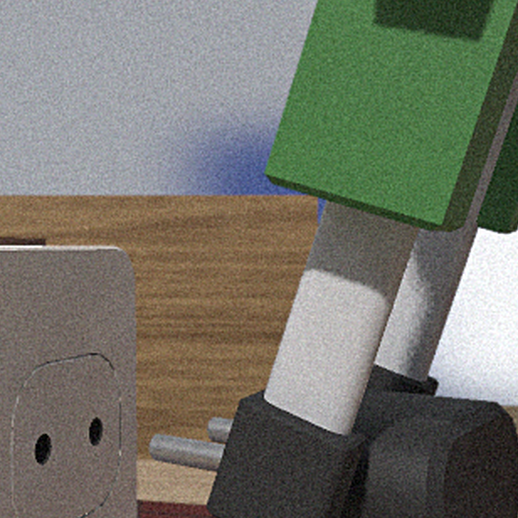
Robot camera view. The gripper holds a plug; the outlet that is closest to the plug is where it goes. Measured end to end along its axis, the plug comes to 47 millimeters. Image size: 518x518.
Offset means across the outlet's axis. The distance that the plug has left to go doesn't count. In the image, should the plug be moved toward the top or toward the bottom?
Bottom

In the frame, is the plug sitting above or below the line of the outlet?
Above

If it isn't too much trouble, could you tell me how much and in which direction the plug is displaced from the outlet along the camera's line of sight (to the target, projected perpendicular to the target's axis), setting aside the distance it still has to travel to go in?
2 mm toward the camera

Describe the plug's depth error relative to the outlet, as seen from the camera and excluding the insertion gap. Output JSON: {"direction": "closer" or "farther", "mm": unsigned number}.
{"direction": "closer", "mm": 2}

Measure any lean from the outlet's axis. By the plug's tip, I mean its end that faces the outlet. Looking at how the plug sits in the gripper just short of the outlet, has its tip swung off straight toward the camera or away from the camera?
Its tip has swung 6° away from the camera.

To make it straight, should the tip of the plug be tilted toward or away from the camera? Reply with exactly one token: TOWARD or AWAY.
TOWARD
